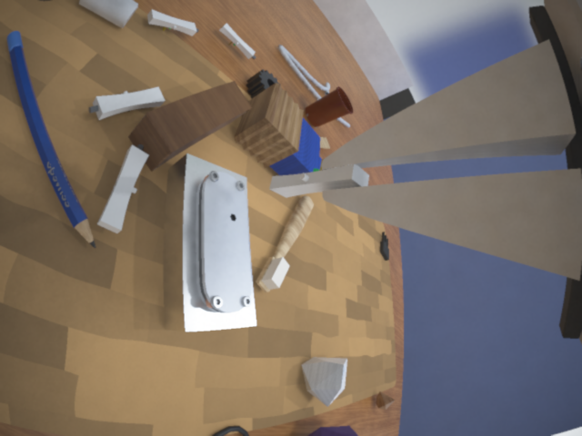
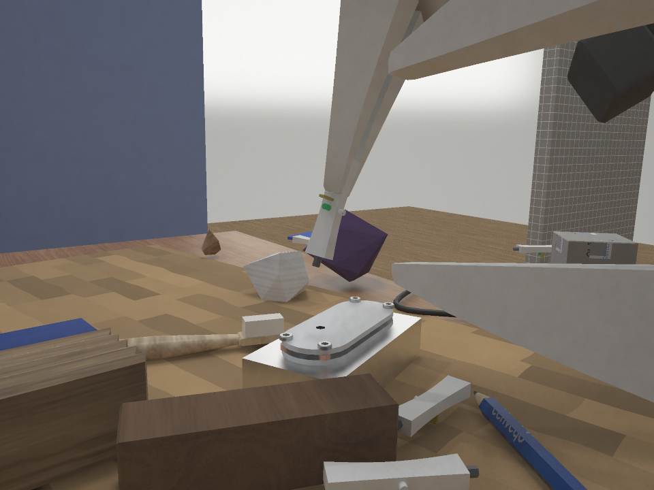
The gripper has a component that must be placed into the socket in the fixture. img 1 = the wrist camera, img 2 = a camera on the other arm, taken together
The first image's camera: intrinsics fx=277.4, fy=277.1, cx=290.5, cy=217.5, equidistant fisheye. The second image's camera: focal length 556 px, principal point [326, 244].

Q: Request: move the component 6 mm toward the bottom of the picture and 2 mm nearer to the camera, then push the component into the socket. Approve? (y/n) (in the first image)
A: No. Tilt the component's tail end 11 degrees toward the top of the picture and 15 degrees further from the camera, pivoting on its tip. Roll it 7 degrees anticlockwise, as seen from its tail end. Then make that move, and guide it straight in.
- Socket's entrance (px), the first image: [233, 217]
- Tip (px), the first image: [272, 188]
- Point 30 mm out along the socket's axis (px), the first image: [275, 199]
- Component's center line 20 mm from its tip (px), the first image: [303, 183]
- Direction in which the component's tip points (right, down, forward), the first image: [-0.70, 0.01, 0.72]
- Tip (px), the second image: [315, 266]
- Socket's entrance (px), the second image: [320, 327]
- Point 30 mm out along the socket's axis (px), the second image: [321, 263]
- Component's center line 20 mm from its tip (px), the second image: [328, 222]
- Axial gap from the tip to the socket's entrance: 30 mm
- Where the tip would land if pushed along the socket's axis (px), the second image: [314, 331]
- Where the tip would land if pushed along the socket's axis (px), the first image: [231, 206]
